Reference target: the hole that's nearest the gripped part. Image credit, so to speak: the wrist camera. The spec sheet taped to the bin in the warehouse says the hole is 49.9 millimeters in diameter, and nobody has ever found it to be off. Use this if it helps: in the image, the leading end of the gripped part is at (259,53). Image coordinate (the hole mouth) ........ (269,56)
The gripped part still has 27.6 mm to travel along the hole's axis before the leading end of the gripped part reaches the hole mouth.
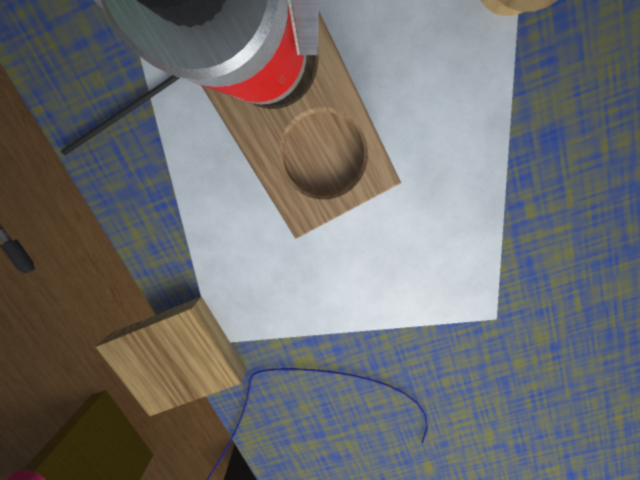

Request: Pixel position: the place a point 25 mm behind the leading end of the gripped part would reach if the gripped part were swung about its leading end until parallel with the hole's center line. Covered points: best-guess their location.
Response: (245,38)

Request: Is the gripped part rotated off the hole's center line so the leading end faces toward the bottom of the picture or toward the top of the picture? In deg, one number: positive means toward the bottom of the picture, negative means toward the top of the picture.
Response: 0

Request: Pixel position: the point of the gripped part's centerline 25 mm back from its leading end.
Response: (245,38)

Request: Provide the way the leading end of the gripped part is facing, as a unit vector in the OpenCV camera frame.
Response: [0.01, -0.31, 0.95]

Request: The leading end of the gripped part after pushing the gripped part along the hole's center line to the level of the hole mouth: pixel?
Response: (270,65)

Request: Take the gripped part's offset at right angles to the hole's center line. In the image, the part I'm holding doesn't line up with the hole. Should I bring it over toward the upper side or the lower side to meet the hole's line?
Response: upper

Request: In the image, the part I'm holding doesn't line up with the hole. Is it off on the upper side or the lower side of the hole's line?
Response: lower

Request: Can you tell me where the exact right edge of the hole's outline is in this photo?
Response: (315,56)

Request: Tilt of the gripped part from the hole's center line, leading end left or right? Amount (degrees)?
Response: 0°

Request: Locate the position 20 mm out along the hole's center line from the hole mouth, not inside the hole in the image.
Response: (262,46)

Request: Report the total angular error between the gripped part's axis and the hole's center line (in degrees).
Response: 1
